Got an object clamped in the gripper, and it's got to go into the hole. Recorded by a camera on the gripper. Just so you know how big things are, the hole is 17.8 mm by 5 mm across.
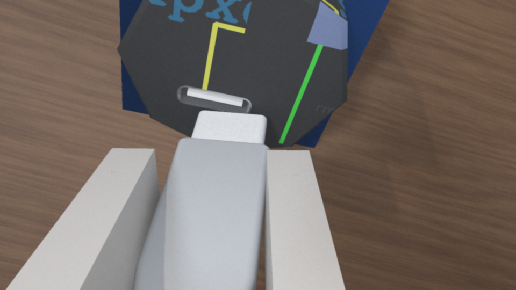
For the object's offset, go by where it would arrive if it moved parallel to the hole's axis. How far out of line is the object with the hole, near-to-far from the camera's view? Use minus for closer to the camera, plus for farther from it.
+3 mm
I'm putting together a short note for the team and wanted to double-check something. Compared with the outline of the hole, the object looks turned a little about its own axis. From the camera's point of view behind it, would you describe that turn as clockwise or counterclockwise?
Counterclockwise
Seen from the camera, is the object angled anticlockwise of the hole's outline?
Yes
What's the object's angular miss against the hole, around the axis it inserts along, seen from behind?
12.5 degrees counterclockwise
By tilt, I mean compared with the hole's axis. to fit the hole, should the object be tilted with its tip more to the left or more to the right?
left
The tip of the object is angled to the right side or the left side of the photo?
It is angled to the right side.
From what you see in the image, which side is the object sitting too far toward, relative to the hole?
The right
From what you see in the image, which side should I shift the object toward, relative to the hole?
The left
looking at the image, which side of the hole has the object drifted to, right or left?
right
